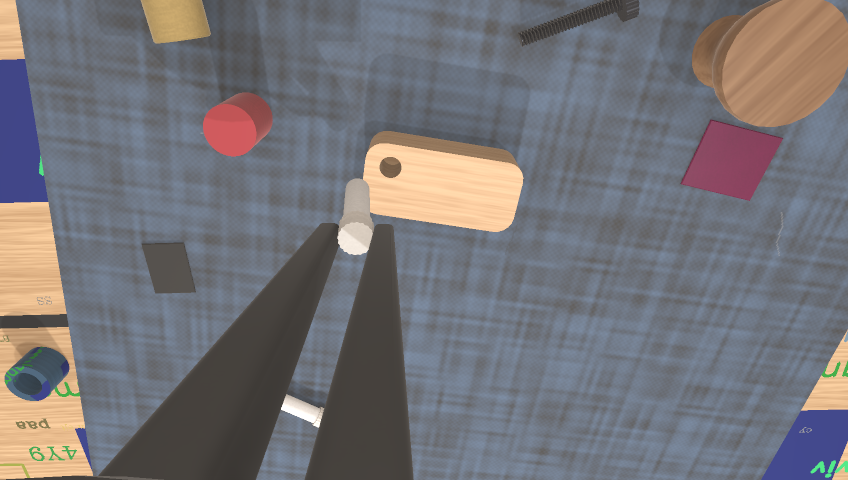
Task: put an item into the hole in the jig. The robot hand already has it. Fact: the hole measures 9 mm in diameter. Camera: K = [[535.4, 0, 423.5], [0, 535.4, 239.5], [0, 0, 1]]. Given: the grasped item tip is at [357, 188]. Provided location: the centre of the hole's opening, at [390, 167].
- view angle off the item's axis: 20°
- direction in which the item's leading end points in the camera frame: [-0.10, -0.43, 0.90]
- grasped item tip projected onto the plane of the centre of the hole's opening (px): [366, 161]
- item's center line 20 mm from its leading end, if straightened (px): [350, 210]

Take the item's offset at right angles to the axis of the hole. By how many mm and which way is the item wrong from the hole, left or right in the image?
10 mm left

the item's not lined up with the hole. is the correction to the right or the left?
to the right
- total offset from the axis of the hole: 10 mm
